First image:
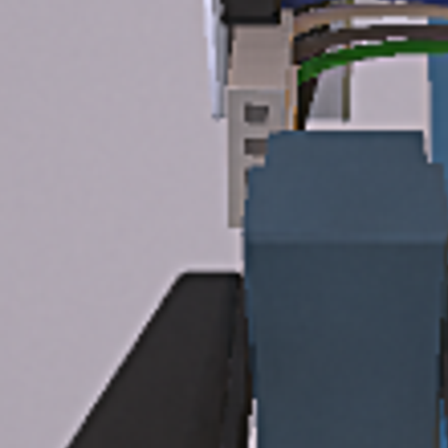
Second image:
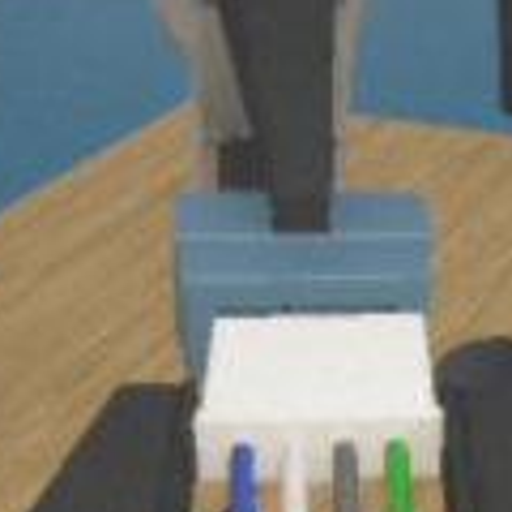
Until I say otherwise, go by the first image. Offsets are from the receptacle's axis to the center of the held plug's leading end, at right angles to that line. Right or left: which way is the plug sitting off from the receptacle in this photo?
left
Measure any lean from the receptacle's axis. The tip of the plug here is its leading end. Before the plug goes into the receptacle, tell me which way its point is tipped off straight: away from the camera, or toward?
Away
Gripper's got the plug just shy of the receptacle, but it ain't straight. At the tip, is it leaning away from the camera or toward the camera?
Away
